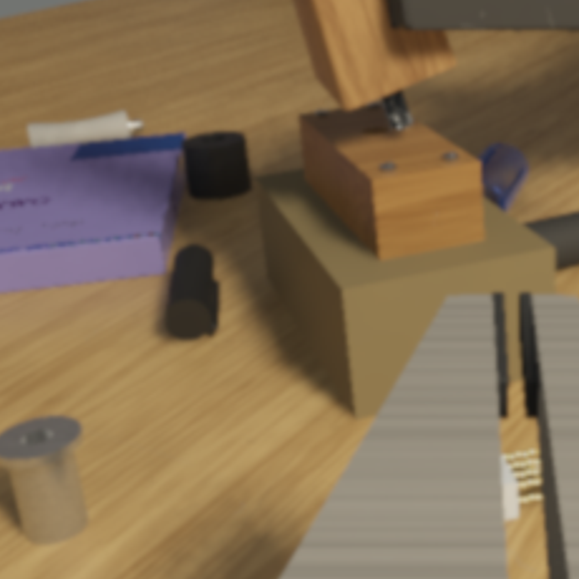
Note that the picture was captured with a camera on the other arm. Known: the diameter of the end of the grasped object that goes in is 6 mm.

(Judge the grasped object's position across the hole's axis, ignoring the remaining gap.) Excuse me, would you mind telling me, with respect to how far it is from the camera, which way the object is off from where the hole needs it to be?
Too near the camera
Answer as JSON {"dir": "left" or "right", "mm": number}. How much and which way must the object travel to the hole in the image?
{"dir": "left", "mm": 7.1}
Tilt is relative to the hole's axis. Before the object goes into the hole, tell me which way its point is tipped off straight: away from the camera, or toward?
Away
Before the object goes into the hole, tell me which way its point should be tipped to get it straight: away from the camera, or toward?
Toward
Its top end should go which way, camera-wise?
Away from the camera.
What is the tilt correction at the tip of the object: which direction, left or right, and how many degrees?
Left, 13°
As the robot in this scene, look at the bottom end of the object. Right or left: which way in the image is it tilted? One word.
right
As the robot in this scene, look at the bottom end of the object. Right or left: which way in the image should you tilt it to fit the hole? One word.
left
